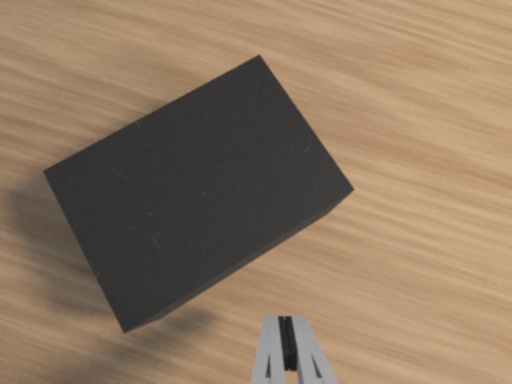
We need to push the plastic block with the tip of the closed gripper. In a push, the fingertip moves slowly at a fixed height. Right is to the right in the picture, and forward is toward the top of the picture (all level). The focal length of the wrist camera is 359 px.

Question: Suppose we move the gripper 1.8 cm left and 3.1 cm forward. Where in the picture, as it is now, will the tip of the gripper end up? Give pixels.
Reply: [229, 226]

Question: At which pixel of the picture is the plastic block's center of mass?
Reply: [206, 196]

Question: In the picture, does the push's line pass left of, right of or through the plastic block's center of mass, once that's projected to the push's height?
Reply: Through it

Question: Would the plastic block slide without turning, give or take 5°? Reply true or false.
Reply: true

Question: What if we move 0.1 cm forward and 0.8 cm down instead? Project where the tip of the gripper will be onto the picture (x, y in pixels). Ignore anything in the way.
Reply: [282, 317]

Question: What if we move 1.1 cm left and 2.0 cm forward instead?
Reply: [250, 258]
